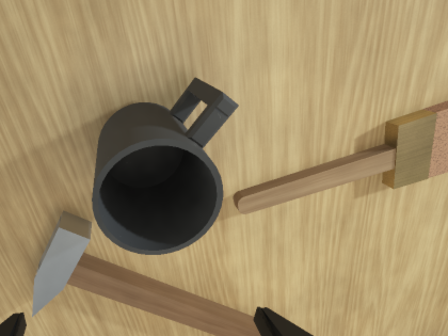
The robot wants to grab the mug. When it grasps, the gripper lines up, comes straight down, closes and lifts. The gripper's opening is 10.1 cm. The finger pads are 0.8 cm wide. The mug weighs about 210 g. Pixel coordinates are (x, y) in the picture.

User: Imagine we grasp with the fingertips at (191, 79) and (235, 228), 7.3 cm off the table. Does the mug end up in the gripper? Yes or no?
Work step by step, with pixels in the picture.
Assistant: Way in: clear.
The fingers overlap it by 2.1 cm from their tips.
Width at the pads: 4.3 cm
Once gripped, the pads press on it head-on.
Weight: about 210 g
Center of mass: (153, 160), 3.3 cm horizontally from the middle of where it's gripped
The pads can hold that.
Answer: Yes
